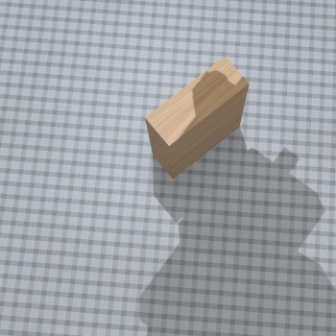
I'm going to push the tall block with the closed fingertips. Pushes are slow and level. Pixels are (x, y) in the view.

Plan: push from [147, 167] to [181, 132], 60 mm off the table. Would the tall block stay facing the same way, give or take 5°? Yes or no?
Yes
